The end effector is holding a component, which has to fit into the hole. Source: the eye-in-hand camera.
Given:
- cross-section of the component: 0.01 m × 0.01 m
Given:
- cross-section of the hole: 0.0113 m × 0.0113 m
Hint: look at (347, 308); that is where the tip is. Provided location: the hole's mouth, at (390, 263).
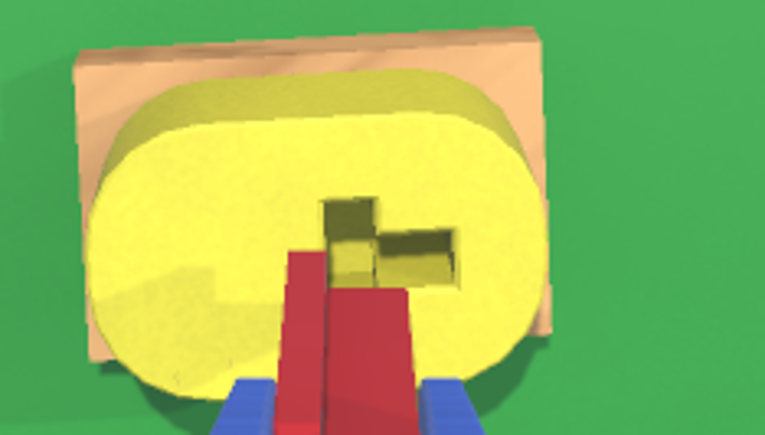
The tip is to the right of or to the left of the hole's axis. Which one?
left

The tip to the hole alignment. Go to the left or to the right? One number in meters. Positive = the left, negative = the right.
-0.0040

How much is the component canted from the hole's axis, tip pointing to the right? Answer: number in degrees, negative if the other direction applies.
2

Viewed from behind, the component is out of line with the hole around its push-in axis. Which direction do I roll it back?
Counterclockwise

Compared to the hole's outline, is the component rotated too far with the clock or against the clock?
with
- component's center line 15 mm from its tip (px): (347, 390)
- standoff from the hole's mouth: 0.0069 m
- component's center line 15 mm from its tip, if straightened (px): (354, 392)
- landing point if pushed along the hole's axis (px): (345, 275)
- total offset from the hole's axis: 0.0041 m
